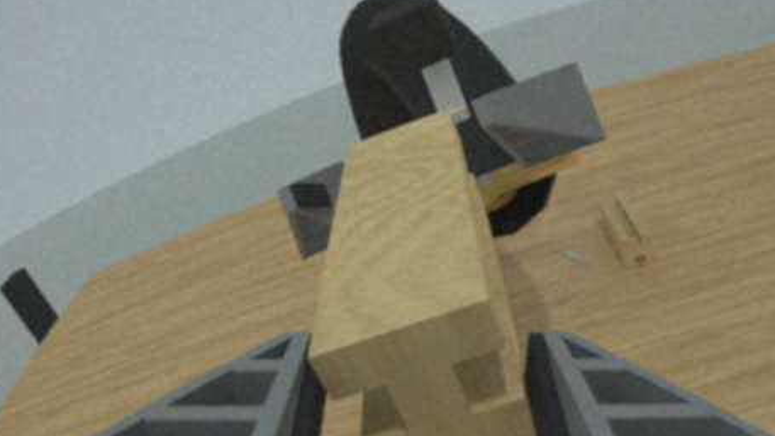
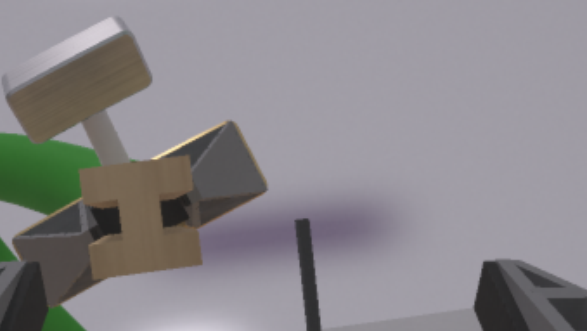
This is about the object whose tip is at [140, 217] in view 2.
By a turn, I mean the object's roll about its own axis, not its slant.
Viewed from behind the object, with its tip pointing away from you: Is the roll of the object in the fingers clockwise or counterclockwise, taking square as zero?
counterclockwise
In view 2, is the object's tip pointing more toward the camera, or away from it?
toward
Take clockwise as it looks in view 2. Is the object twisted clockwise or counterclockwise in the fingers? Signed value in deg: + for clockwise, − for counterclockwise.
20.9
